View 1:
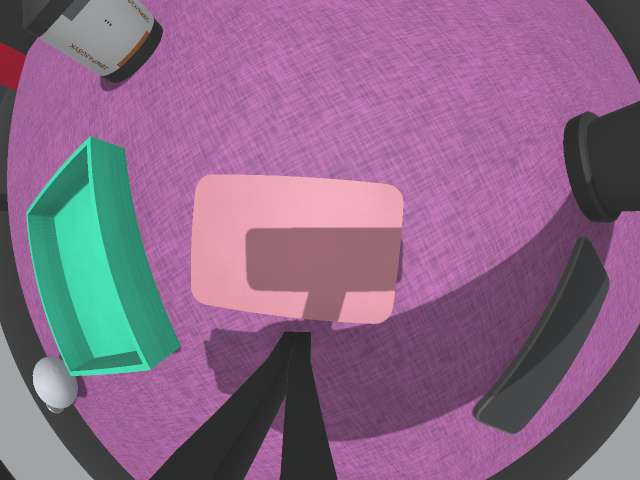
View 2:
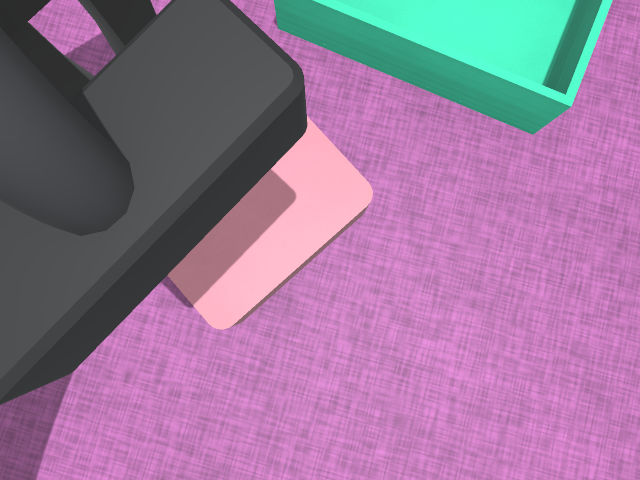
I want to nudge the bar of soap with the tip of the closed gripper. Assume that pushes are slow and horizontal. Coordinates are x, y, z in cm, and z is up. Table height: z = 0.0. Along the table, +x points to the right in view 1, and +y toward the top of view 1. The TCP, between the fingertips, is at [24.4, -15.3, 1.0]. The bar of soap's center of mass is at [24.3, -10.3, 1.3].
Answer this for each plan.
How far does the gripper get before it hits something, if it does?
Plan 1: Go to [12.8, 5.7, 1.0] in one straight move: About 1.6 cm
